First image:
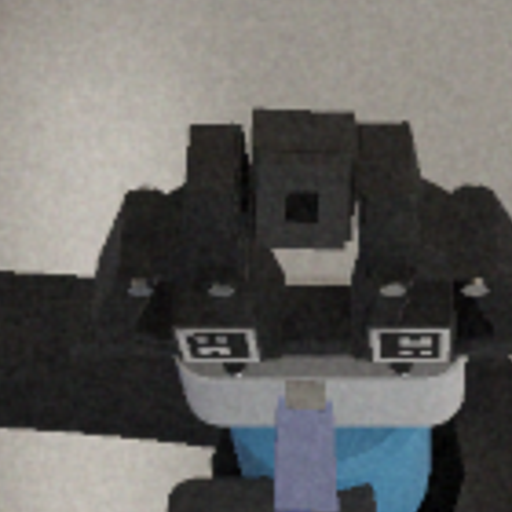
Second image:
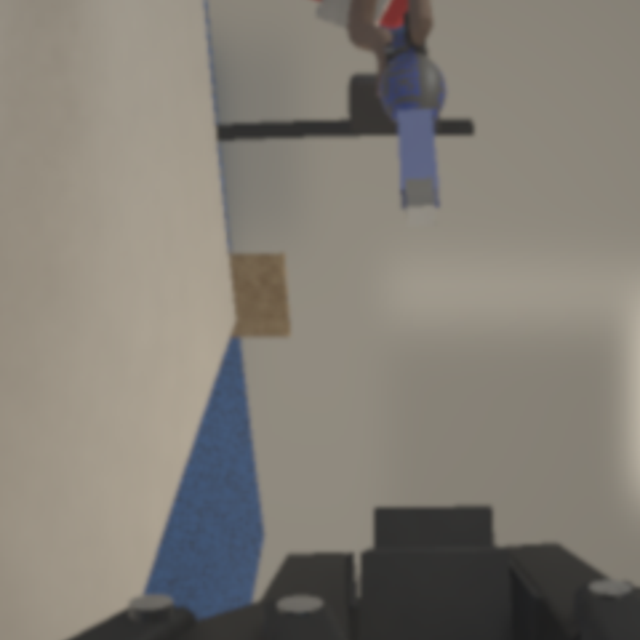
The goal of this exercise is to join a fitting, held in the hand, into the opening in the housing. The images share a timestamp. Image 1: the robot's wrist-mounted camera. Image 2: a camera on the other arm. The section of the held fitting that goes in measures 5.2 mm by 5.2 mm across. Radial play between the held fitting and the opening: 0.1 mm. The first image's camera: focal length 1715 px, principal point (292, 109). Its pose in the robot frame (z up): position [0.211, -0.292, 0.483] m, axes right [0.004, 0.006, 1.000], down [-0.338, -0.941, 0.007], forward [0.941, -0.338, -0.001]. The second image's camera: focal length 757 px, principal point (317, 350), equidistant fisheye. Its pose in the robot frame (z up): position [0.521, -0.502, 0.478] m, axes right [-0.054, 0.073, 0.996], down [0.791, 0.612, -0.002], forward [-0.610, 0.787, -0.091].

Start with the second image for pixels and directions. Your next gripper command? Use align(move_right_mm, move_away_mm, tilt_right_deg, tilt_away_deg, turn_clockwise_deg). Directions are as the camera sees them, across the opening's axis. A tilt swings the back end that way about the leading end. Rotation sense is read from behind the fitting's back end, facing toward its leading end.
align(0.0, 1.5, 0, 0, -1)
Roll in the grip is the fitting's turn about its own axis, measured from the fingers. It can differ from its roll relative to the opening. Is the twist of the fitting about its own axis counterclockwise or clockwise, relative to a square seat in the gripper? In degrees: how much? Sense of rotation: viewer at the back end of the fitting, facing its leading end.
Unclear from this view: somewhere between 48 degrees clockwise and 18 degrees clockwise. I'd look again from closer, or from another side.
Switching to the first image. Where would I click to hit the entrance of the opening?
(302, 207)
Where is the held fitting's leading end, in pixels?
(303, 396)
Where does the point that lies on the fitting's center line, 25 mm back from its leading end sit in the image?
(305, 498)
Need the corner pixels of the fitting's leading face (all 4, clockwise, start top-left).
(285, 378), (324, 380), (321, 415), (283, 412)
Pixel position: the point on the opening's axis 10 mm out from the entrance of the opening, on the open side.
(302, 231)
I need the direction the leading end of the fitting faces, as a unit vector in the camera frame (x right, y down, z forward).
[0.00, -0.34, 0.94]
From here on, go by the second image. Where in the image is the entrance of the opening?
(432, 530)
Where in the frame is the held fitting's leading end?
(421, 216)
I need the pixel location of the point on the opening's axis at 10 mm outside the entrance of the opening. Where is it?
(430, 467)
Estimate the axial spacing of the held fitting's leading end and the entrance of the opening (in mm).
61.8 mm
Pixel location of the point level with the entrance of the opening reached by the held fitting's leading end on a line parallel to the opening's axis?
(432, 526)
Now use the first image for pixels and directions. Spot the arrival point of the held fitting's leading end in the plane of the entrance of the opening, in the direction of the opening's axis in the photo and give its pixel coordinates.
(301, 215)
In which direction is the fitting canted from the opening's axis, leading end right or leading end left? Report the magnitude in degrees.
0 degrees
